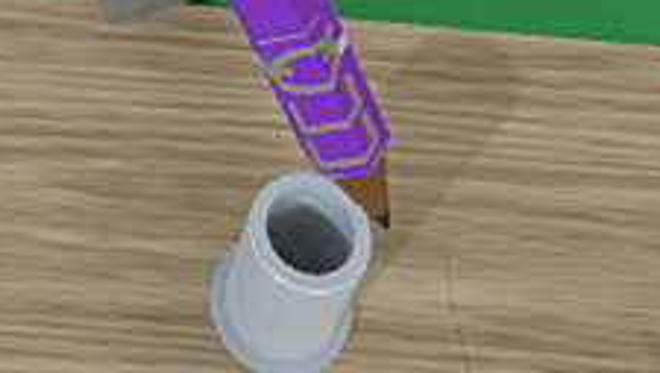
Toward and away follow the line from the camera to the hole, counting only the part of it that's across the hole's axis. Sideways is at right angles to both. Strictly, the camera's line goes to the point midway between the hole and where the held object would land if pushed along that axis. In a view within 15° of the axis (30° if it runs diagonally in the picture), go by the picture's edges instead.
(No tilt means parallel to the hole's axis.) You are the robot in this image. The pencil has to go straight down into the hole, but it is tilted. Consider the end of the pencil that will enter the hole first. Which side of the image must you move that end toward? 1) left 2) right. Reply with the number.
1
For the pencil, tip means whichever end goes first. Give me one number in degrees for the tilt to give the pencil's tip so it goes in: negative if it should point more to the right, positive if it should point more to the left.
+28.3°
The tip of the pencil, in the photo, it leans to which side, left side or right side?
right
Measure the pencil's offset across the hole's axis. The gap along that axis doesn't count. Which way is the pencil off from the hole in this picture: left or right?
right
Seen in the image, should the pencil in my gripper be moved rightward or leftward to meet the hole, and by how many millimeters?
Leftward, 8.1 mm
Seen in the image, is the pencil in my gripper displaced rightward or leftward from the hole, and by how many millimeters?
Rightward, 8.1 mm
